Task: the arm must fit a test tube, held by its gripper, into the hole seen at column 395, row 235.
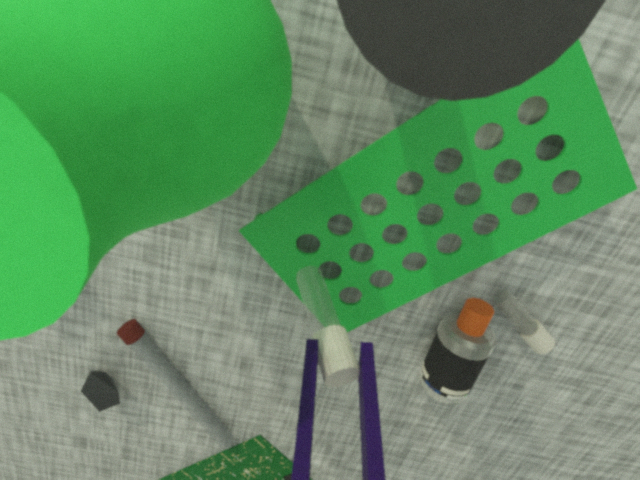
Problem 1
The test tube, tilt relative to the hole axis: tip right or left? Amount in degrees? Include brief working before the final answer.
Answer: Tip at [308, 273]
30 mm back along its center line: [334, 351]
If it were straight, that would be at [300, 335]
The difference has a component of 30.8 px right
At about 3.54 px/mm, that's 30.8 / 3.54 = 8.7 mm
Its rear end leans asin(8.7 / 30) = 17° that way, so its tip points left
Answer: 17° left
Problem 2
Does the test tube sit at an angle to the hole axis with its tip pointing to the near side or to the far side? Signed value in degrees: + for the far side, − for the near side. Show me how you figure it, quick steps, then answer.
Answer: If it were straight, the test tube would be seen about 35° from end-on
It's seen about 52° from end-on
Its rear end leans 52 - 35 = 17° to the far side, so its tip points to the near side
Answer: -17
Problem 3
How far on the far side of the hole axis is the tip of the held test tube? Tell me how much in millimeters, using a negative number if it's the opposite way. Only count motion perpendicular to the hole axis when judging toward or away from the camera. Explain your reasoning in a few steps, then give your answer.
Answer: Tip at [308, 273], hole at [395, 235]
Gap along the axis ≈ 29.5 mm
Pushed straight in, it lands at [313, 230]
Its miss has a component of 8.2 px to the near side
Scale that way ≈ 2.23 px/mm
Offset = 8.2 / 2.23 = 3.7 mm
Answer: -3.7
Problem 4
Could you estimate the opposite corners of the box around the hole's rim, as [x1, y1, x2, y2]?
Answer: [382, 223, 407, 246]
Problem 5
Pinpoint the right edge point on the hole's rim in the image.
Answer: [408, 234]
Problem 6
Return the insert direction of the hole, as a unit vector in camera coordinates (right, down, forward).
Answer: [0.05, -0.50, 0.86]
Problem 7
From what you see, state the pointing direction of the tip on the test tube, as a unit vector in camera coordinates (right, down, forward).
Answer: [-0.27, -0.70, 0.66]
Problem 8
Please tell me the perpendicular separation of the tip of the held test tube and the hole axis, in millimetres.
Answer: 31.9
